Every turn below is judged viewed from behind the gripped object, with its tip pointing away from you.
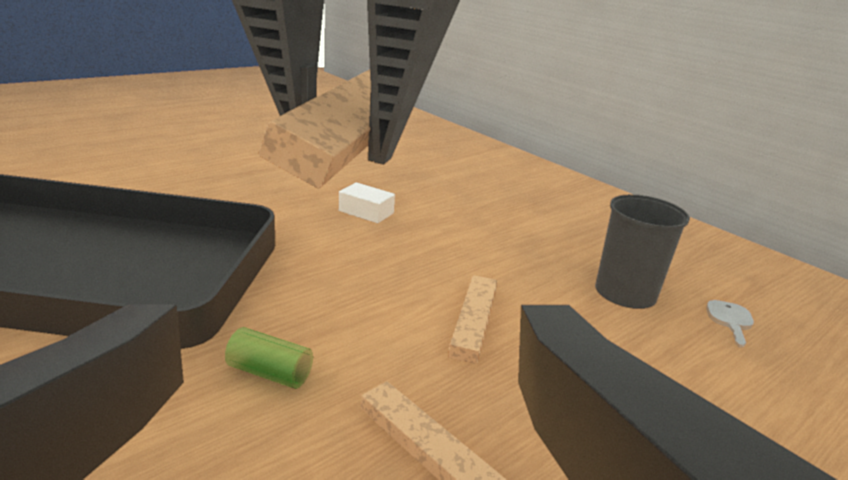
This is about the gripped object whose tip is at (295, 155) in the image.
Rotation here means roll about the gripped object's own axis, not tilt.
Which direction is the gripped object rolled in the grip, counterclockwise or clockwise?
counterclockwise
